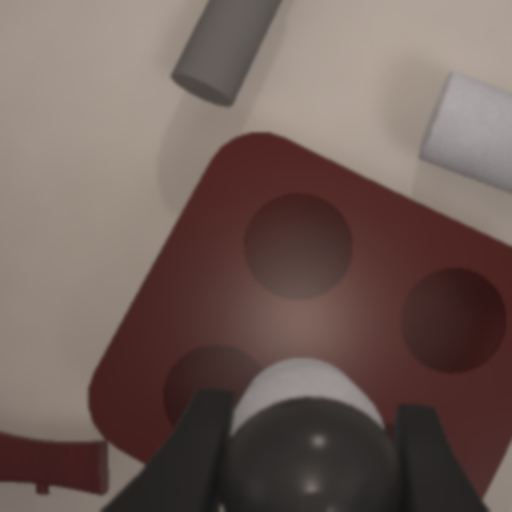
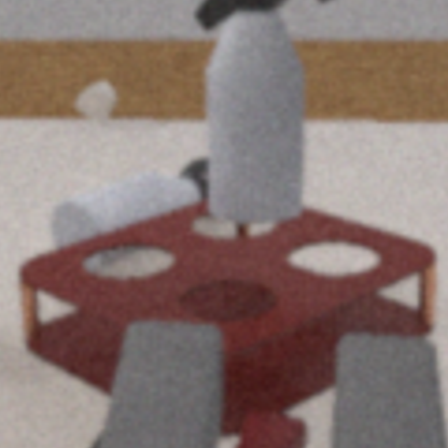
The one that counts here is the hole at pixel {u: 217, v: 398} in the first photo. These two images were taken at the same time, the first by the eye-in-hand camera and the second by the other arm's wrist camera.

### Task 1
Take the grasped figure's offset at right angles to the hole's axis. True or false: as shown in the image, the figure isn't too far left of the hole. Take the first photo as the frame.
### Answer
True

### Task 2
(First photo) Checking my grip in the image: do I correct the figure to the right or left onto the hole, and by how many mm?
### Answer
Left, 19.3 mm

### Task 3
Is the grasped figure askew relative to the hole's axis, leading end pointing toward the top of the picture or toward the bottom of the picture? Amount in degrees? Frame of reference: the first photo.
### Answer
up, 1°

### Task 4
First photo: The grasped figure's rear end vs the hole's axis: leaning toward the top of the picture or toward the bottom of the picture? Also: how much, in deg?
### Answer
down, 1°

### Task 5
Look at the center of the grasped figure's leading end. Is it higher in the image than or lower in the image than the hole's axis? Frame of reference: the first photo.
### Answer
lower

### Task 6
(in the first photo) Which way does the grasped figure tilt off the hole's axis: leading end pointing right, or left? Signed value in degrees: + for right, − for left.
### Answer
-1

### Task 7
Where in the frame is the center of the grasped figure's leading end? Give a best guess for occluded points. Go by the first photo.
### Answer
(302, 416)

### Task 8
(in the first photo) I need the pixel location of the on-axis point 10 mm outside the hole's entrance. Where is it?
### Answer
(213, 403)

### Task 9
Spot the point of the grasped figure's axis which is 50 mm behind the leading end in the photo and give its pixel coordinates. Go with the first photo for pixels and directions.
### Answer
(308, 463)

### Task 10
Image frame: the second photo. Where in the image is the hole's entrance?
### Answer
(228, 300)

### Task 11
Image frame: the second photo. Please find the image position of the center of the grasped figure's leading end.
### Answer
(256, 208)

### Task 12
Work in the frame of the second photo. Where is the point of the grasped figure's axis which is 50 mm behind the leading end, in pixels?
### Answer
(254, 21)

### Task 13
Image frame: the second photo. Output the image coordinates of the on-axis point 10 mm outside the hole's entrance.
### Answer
(227, 264)

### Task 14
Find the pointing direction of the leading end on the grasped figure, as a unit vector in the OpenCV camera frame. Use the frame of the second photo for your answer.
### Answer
[0.01, 0.94, 0.33]

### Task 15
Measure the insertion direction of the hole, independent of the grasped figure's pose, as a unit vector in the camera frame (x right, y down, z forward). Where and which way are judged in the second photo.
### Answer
[0.02, 0.94, 0.34]

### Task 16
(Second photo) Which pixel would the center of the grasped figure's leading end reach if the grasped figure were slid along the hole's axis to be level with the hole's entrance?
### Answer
(257, 272)

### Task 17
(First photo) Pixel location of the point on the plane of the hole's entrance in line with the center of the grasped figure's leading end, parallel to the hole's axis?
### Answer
(301, 406)
